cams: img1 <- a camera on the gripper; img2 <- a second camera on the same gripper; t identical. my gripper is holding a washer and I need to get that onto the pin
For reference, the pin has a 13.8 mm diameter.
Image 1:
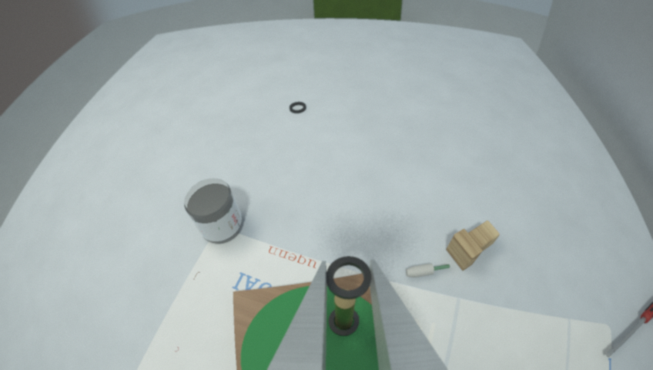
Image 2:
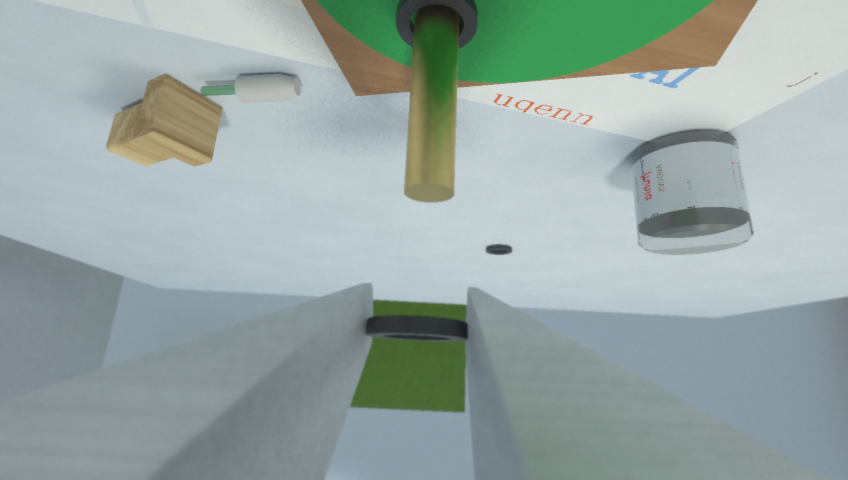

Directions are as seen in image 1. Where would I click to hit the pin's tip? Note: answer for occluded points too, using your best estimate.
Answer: (345, 298)
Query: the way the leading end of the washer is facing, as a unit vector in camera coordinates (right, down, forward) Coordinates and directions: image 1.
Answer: [0.04, 0.65, 0.76]
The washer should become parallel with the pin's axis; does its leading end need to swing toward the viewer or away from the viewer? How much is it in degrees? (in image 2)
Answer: 0 degrees
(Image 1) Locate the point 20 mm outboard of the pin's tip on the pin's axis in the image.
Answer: (345, 288)
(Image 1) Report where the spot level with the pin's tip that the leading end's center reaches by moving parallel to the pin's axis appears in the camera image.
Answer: (347, 298)
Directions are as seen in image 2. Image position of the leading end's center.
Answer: (417, 321)
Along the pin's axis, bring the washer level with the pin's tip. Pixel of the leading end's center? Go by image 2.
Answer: (423, 193)
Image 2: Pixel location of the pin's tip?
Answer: (429, 193)
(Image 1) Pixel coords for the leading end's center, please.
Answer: (348, 278)
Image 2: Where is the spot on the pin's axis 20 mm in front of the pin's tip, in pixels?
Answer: (425, 265)
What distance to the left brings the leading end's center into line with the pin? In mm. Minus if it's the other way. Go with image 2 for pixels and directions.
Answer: -1.5
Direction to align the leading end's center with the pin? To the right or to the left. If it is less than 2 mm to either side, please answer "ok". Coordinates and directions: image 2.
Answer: ok
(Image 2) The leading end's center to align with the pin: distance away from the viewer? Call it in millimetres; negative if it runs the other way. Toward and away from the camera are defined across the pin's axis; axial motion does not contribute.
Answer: 0.0
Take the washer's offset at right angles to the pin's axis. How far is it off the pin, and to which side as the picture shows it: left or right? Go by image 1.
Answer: 1.5 mm to the right
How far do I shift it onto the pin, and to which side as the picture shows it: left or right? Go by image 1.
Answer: 1.5 mm to the left
